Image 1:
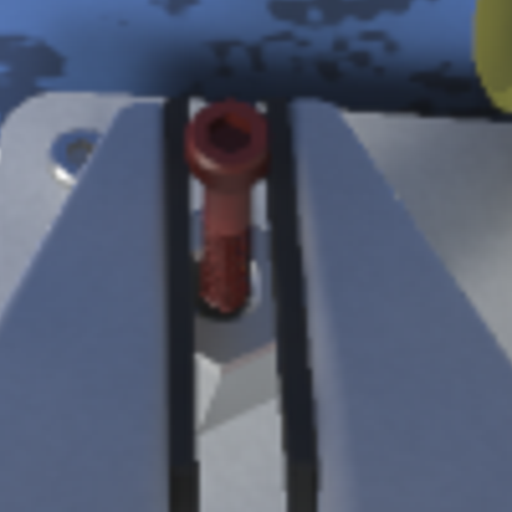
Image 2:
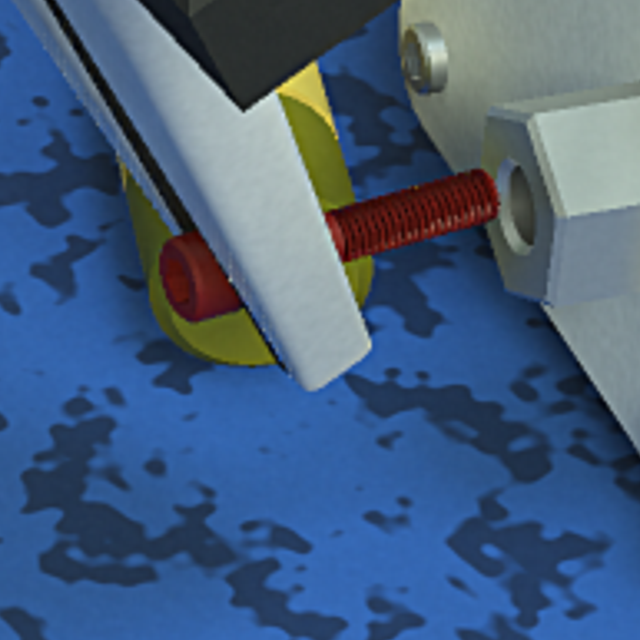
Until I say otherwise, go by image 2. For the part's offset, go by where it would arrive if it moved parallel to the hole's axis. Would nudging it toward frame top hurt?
Yes
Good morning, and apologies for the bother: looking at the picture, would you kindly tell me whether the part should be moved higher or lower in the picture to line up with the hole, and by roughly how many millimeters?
Lower, by 0.9 mm
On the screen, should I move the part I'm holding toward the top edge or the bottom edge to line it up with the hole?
bottom
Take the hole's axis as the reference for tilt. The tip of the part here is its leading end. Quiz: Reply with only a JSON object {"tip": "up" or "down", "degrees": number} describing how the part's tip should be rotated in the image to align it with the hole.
{"tip": "down", "degrees": 6}
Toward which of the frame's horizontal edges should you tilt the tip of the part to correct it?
Toward the bottom edge
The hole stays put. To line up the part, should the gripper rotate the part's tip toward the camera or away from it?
Rotate the tip 8° toward the camera.
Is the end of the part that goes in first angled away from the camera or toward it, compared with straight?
away
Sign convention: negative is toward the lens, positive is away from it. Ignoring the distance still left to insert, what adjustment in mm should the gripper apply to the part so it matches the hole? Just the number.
0.7
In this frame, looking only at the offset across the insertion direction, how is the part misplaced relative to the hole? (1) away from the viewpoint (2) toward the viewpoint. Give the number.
2
